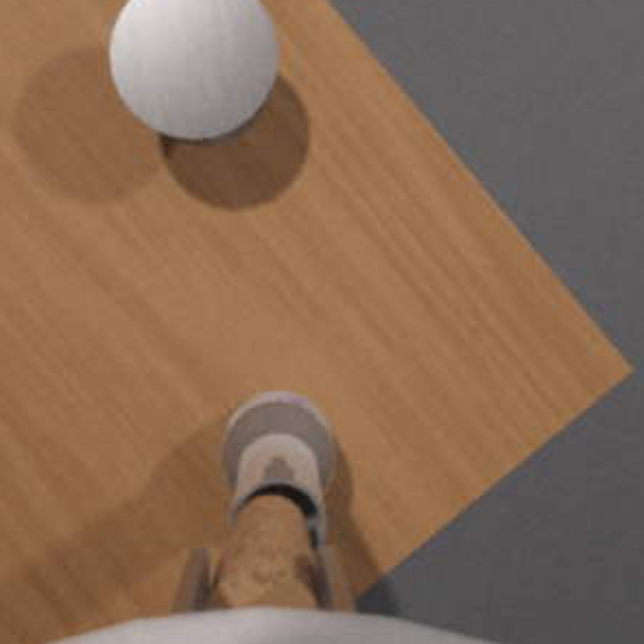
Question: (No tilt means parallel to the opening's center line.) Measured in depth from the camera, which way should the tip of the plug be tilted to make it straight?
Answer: Away from the camera
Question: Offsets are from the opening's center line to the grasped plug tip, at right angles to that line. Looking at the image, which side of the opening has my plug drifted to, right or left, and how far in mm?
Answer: Left, 1.8 mm
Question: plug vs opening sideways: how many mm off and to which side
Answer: 1.8 mm, left
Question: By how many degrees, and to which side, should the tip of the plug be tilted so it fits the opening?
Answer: 2° to the left
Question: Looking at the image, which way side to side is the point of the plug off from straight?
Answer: Right
